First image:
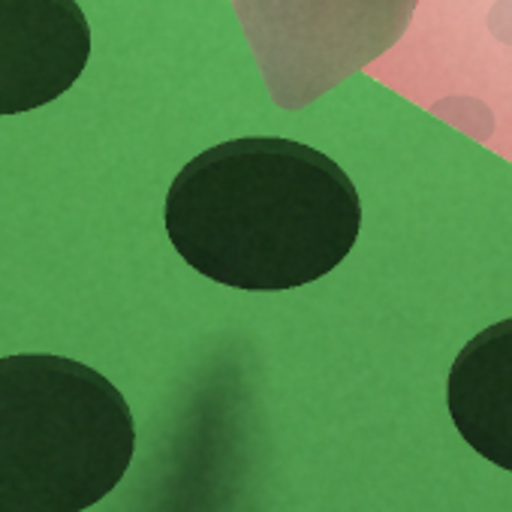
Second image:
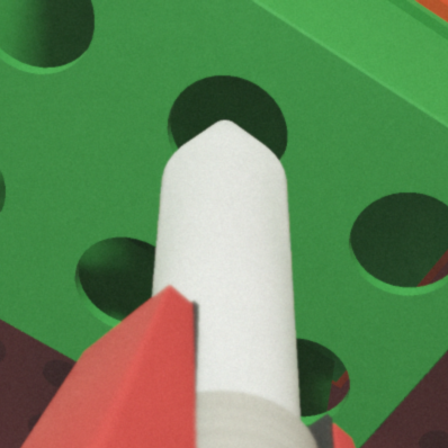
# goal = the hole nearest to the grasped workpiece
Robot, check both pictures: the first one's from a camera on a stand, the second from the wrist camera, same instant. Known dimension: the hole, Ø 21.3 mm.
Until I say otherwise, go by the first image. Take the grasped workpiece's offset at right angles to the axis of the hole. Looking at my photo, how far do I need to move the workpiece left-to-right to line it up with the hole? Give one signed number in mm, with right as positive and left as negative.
-2 mm

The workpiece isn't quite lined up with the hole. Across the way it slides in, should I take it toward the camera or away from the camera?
toward

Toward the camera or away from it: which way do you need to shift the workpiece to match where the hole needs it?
Toward

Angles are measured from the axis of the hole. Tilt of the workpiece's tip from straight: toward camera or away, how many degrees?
Away, 4°

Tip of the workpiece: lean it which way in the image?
Right
